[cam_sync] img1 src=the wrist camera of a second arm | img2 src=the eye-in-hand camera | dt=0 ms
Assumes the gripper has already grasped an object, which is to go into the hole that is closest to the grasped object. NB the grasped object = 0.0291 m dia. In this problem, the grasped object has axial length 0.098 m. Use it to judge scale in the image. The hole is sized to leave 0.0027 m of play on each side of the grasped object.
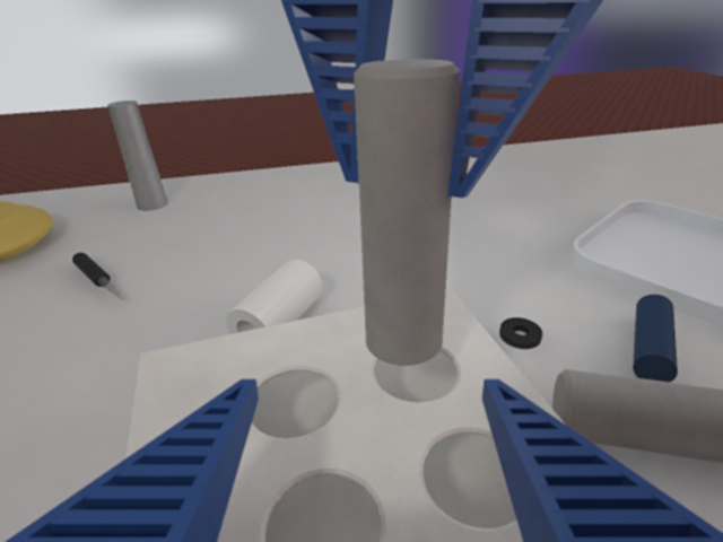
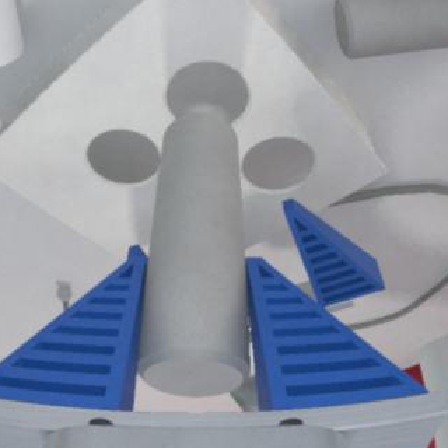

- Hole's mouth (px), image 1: x=415, y=368
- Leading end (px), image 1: x=403, y=344
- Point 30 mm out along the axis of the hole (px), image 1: x=418, y=310
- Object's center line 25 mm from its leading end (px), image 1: x=404, y=288
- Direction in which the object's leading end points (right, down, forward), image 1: [0.03, 0.86, 0.50]
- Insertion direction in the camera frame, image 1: [0.02, 0.84, 0.54]
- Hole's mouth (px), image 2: x=207, y=99
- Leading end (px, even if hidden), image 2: x=200, y=140
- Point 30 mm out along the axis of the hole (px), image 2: x=209, y=147
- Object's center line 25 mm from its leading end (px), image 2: x=199, y=184
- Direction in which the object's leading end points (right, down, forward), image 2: [0.03, -0.64, 0.77]
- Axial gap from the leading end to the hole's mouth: 17.9 mm
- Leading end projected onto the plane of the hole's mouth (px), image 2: x=200, y=112
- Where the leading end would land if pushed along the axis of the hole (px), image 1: x=403, y=377
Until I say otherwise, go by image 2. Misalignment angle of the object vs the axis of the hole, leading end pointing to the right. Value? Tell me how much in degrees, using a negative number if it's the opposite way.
1
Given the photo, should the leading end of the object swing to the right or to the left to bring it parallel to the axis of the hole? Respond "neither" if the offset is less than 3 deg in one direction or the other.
neither
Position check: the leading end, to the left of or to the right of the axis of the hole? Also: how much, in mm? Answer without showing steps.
3.2 mm left
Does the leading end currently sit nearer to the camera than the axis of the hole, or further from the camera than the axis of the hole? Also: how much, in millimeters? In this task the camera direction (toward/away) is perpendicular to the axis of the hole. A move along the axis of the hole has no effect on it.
6.8 mm further
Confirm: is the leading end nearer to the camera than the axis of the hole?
No
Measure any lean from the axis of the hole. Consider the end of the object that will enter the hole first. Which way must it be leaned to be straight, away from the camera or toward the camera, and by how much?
Toward the camera, 2°
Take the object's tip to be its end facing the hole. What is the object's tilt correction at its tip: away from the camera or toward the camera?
The tip needs 2° toward the camera.
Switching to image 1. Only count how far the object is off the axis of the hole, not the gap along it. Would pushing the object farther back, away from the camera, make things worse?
No
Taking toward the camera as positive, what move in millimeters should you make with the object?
-5.6 mm
